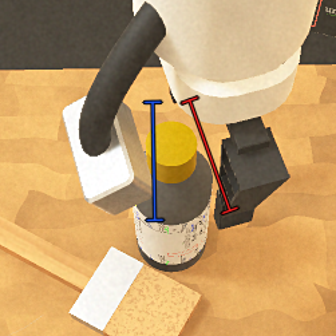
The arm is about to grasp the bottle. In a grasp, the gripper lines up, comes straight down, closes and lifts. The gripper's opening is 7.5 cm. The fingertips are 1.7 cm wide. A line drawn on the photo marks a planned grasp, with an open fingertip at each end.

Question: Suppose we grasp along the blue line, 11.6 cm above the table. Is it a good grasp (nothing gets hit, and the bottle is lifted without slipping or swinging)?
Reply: Yes.
